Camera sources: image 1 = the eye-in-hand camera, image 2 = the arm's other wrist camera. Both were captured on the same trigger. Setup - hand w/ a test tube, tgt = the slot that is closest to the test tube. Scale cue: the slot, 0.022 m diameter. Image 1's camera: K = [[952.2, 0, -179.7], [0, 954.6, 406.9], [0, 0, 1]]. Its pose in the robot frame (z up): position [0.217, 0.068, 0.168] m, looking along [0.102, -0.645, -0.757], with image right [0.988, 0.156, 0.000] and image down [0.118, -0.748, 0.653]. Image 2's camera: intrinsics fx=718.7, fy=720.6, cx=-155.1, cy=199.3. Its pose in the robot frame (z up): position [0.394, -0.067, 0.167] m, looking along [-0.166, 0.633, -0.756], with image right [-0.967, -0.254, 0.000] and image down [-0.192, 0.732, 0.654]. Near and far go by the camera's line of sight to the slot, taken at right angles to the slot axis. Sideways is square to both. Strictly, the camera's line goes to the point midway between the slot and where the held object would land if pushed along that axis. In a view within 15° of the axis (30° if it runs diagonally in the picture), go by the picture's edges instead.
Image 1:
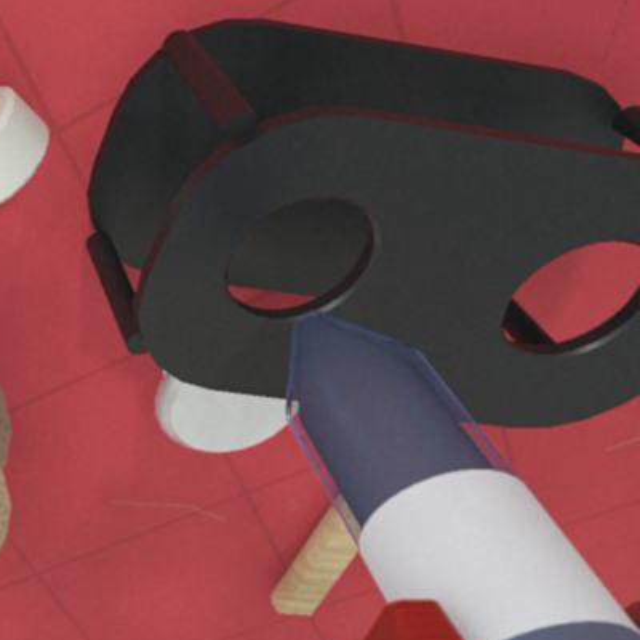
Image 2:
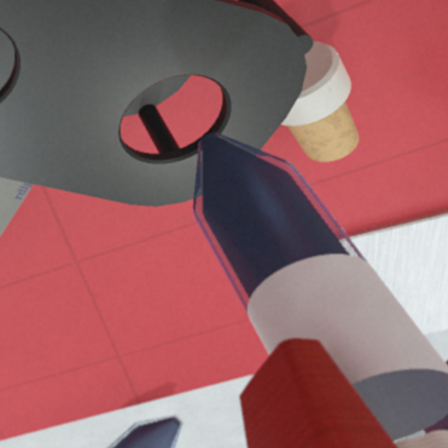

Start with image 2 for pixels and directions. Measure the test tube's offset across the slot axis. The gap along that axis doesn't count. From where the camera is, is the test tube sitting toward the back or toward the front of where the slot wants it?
front
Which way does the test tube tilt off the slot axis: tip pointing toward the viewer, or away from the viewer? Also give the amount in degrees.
0°
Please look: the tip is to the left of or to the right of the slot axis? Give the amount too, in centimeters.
0.38 cm right
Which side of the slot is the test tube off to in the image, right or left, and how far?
Right, 3.8 mm
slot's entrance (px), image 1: (301, 263)
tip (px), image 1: (309, 322)
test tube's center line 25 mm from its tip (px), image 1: (383, 436)
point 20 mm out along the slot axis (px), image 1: (355, 340)
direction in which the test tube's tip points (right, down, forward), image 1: [0.00, -0.65, 0.76]
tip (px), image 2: (210, 142)
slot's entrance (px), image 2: (174, 121)
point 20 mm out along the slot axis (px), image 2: (209, 180)
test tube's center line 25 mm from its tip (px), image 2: (266, 227)
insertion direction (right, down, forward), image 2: [0.00, -0.65, 0.76]
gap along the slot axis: 1.15 cm
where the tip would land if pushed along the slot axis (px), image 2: (189, 109)
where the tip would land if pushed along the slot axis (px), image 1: (281, 280)
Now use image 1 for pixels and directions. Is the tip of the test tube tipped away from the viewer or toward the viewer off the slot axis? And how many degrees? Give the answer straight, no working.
0°
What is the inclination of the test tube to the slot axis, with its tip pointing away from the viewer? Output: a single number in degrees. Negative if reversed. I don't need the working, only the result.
0
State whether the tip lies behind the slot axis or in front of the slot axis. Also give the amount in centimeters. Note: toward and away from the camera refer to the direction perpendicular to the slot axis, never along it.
0.09 cm behind
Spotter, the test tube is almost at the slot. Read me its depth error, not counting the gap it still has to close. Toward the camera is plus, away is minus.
-0.9 mm
